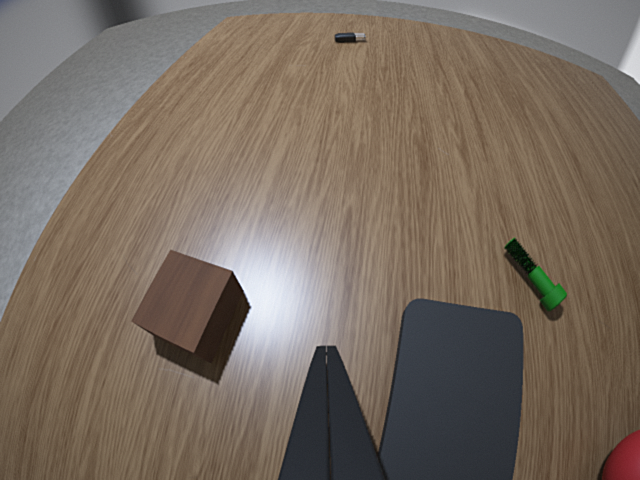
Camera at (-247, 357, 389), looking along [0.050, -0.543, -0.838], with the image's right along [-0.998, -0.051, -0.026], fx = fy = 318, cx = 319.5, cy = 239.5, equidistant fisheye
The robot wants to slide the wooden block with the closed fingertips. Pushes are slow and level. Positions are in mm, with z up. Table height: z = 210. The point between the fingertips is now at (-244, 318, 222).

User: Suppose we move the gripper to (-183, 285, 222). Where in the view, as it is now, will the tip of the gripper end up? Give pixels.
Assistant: (226, 287)

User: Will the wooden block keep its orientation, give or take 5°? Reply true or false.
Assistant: false
